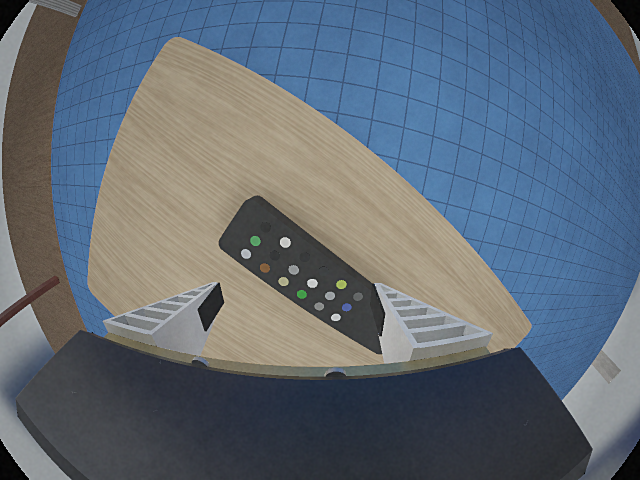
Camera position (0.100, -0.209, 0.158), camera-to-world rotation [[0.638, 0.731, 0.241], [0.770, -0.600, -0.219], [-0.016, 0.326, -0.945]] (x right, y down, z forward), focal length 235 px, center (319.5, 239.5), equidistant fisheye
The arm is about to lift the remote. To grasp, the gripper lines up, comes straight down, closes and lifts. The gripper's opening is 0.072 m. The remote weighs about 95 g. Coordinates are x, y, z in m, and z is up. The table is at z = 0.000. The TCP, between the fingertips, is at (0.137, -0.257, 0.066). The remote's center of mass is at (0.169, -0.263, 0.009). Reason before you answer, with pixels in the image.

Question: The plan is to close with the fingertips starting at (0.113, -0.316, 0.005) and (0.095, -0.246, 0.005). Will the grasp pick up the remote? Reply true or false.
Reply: Open fingertips: (226, 270) and (275, 193)
Their height above the table: 0.005 m
Way in: clear.
The fingers overlap it by 0.012 m from their tips.
Width at the pads: 0.042 m
Once gripped, the pads press on it head-on.
Weight: about 95 g
Center of mass: (325, 286), 0.067 m horizontally from the middle of where it's gripped
The pads can hold that.
Answer: true
